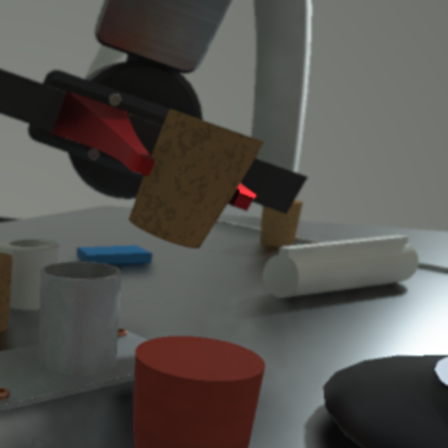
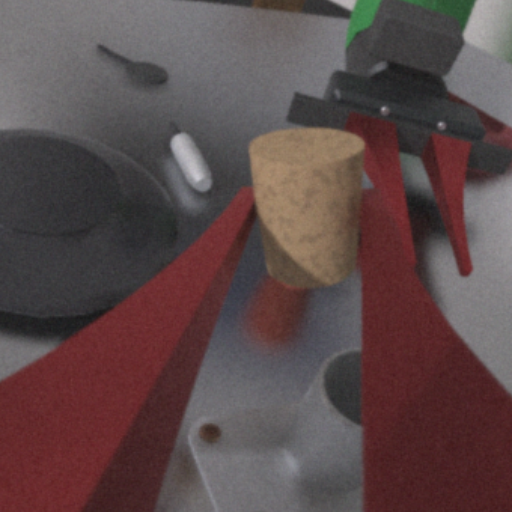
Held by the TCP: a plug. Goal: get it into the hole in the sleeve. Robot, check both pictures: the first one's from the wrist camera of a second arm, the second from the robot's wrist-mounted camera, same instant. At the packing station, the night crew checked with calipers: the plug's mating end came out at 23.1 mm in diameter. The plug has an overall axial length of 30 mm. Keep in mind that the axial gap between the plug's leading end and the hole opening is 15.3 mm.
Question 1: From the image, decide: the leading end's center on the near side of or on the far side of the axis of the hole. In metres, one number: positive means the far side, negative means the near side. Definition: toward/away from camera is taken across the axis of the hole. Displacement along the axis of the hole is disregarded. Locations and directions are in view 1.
-0.0175
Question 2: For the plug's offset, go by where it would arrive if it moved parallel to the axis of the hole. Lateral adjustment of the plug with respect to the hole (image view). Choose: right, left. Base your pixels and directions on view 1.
Left
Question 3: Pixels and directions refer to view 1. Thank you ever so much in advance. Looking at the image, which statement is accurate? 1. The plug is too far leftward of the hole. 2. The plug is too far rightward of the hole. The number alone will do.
2
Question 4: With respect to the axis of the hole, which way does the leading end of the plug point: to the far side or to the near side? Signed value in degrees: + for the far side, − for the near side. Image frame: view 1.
4
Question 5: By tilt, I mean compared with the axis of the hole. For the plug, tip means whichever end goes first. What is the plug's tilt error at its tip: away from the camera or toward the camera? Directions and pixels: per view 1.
The tip is off by 4° away from the camera.
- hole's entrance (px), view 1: (80, 269)
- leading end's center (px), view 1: (164, 232)
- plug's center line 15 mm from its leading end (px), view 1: (189, 180)
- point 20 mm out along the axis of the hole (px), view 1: (82, 207)
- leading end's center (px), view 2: (311, 263)
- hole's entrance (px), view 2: (373, 388)
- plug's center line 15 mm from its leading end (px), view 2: (308, 206)
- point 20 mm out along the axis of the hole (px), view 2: (408, 334)
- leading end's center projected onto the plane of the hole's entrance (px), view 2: (293, 306)
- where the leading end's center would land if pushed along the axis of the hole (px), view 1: (159, 286)
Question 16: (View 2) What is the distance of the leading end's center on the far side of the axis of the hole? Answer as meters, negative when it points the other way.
0.0140
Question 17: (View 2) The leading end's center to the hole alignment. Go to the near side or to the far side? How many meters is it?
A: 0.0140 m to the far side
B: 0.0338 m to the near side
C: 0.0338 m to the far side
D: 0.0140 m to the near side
D
